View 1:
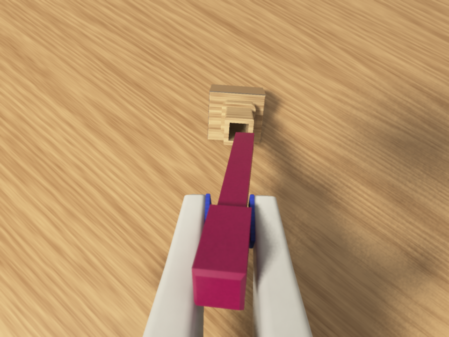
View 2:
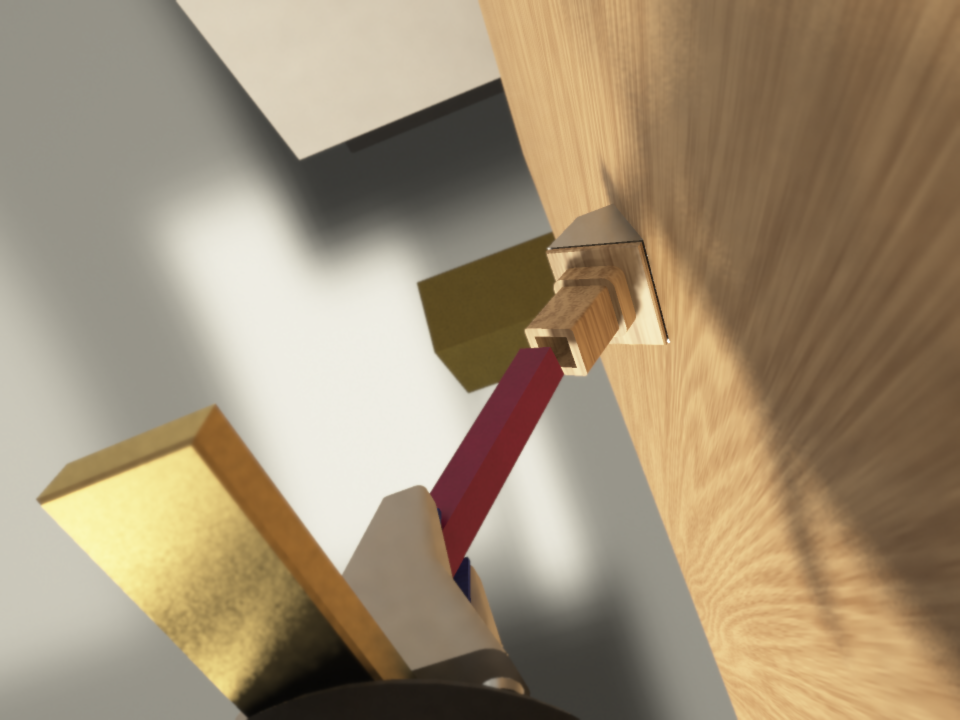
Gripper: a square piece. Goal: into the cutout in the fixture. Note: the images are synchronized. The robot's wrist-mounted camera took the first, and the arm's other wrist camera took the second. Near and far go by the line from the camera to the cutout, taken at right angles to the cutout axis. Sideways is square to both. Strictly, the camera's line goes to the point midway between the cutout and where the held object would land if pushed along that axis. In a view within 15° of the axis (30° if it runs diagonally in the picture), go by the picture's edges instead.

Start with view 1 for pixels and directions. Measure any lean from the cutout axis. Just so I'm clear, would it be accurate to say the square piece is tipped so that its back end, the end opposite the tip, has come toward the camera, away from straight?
No
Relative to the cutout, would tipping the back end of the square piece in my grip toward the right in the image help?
Yes
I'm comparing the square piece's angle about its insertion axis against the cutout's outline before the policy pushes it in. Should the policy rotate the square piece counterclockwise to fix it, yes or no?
No.
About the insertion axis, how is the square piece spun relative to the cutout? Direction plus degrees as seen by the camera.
CCW 3.2°
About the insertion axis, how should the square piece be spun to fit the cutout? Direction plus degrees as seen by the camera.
CW 3.2°
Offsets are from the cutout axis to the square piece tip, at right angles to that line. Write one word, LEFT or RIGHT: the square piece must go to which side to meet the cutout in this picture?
LEFT
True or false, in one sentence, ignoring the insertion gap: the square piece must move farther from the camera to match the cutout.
False, it must not move farther from the camera.
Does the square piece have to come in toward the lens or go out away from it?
in
